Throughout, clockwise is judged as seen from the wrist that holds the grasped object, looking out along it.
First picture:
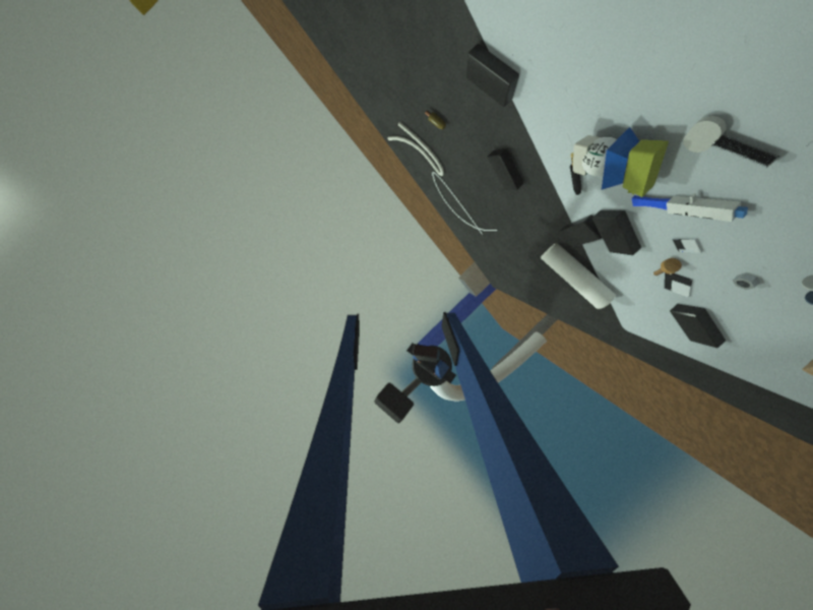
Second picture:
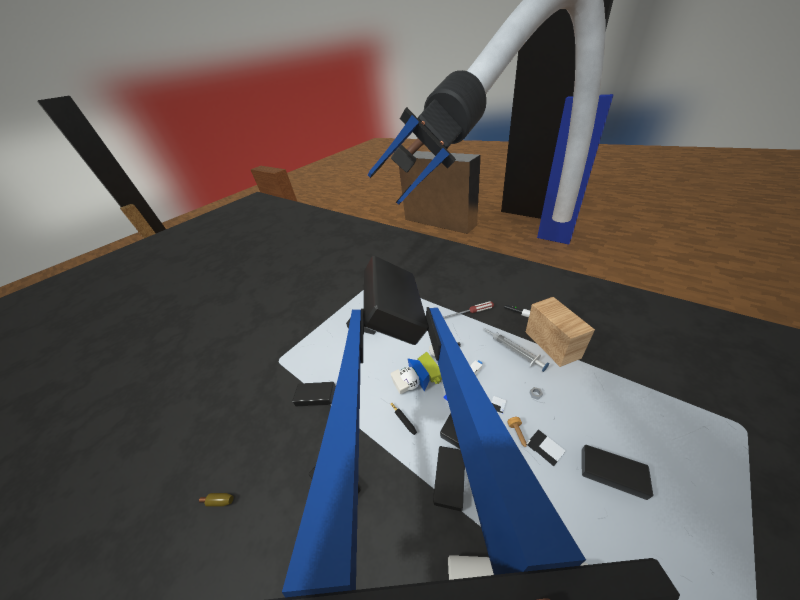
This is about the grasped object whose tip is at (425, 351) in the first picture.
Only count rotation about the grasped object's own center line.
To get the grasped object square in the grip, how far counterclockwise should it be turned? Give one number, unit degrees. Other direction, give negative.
28
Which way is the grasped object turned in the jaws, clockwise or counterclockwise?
clockwise
